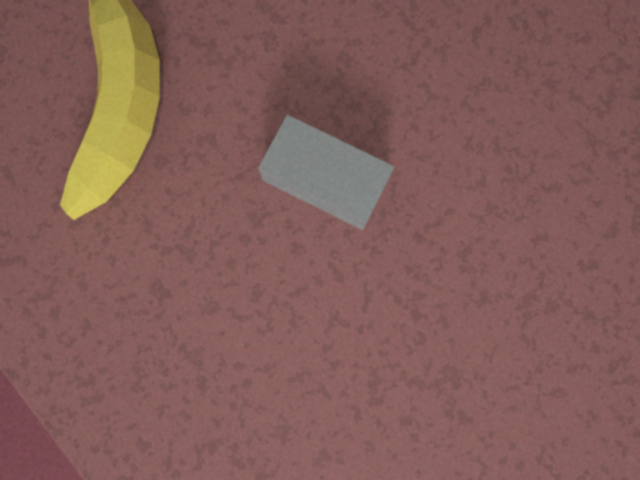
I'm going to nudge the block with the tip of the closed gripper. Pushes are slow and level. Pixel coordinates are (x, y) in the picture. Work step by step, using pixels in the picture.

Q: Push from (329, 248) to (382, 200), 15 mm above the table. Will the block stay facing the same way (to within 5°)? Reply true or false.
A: Center of mass: (326, 174)
Looking along the push, its line passes 30 mm right of the center of mass.
Pushing on the right turns it counterclockwise.
Answer: false
